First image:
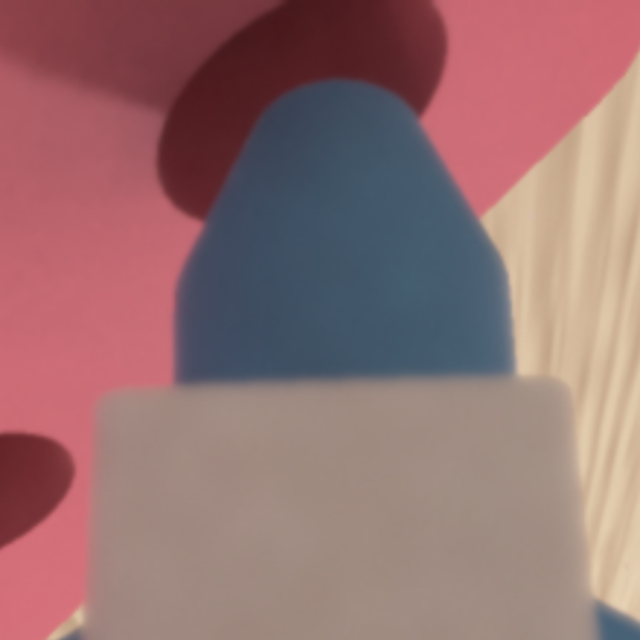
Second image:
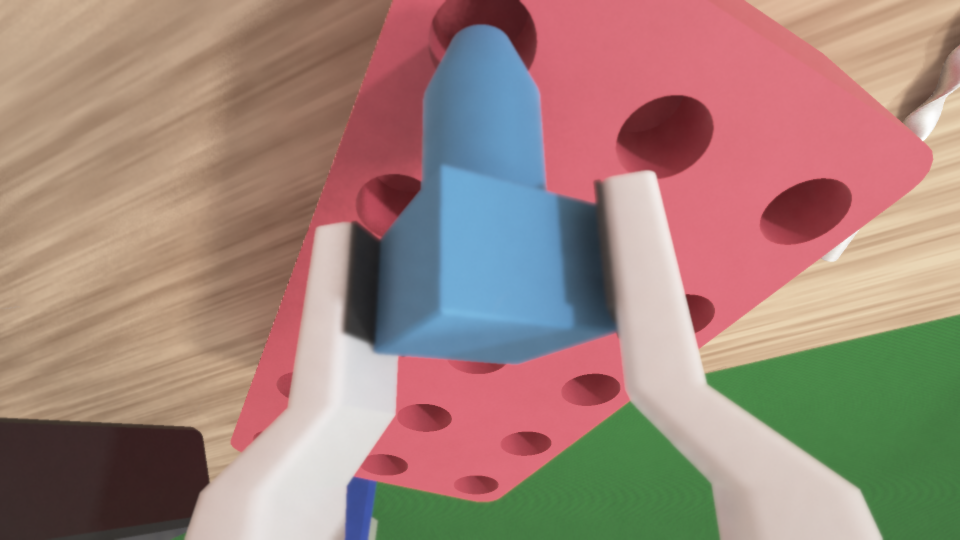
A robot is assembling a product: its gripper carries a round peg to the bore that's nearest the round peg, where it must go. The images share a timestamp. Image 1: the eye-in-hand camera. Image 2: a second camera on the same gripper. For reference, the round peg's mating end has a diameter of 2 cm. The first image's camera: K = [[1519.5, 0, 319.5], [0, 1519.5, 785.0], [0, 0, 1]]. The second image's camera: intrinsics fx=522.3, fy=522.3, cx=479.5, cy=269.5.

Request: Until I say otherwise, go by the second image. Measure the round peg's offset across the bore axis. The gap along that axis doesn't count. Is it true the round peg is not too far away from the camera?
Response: Yes

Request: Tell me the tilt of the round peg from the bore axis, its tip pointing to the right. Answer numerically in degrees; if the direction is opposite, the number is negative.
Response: -1

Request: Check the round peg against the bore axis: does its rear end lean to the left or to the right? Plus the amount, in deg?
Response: 1° right

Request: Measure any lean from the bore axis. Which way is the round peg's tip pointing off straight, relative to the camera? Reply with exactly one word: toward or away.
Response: toward

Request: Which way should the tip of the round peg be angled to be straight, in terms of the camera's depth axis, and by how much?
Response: Away from the camera, 25°

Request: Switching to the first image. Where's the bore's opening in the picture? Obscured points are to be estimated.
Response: [303, 113]

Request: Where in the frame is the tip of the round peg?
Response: [337, 148]

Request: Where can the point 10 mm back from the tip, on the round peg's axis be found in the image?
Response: [341, 279]

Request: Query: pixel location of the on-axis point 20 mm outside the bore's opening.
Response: [444, 373]

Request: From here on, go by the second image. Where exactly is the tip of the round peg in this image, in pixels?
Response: [480, 48]

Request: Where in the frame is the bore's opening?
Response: [482, 45]

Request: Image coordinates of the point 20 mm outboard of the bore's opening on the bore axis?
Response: [483, 95]

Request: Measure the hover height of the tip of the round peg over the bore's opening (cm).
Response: 0.3

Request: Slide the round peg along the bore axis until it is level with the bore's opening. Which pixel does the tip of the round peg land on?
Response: [480, 41]

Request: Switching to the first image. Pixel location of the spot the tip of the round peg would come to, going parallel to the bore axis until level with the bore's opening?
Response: [315, 106]
